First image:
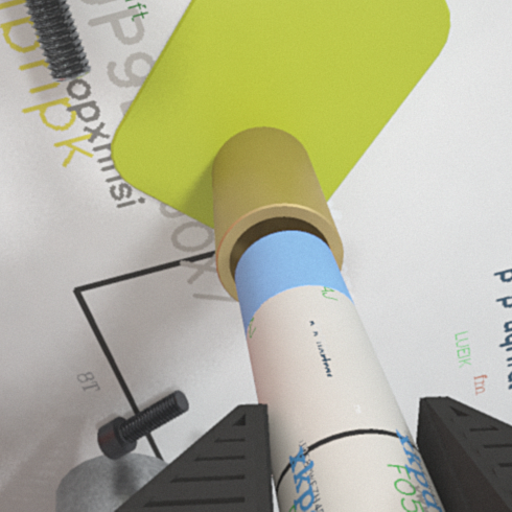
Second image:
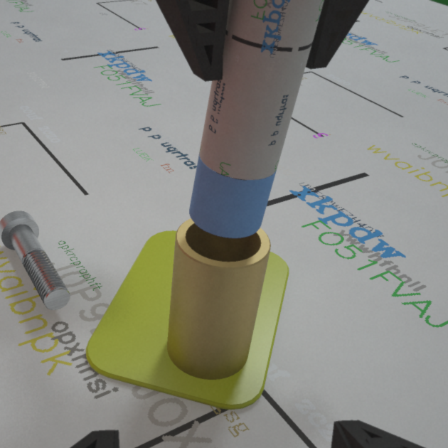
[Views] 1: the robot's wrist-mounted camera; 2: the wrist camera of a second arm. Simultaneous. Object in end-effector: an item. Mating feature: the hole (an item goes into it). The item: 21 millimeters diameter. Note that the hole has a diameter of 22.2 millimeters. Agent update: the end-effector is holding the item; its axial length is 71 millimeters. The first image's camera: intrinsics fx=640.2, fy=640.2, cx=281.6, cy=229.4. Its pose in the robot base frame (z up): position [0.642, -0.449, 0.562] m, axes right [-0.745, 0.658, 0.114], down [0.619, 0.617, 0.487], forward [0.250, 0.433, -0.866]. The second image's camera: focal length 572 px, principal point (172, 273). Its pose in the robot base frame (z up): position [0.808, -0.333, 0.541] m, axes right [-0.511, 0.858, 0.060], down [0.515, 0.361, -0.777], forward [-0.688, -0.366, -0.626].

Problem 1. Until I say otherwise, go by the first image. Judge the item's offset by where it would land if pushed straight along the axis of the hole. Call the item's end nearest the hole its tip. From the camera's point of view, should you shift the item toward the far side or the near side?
The far side

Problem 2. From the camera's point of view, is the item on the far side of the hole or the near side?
The near side

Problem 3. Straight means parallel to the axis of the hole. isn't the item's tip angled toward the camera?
yes

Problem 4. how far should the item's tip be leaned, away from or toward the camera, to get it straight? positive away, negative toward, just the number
+3°

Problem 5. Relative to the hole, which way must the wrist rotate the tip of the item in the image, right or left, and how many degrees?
Right, 3 degrees

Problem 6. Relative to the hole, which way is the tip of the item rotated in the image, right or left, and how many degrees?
Left, 3 degrees

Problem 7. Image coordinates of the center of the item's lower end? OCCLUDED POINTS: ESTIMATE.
(285, 273)

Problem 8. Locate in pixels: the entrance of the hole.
(280, 261)

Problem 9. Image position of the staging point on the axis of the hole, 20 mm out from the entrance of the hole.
(292, 317)

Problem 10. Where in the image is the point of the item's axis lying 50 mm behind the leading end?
(348, 476)

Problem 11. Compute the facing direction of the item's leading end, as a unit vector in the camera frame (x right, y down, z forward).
[-0.17, -0.52, 0.84]

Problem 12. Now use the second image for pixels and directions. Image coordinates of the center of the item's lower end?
(225, 217)

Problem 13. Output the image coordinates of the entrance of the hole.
(223, 238)

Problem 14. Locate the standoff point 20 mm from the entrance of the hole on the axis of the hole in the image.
(231, 178)

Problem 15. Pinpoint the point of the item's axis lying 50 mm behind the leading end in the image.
(265, 38)

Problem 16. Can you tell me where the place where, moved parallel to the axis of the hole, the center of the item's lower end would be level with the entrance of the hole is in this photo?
(222, 235)

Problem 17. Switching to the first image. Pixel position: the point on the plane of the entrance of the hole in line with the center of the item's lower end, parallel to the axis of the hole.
(281, 256)
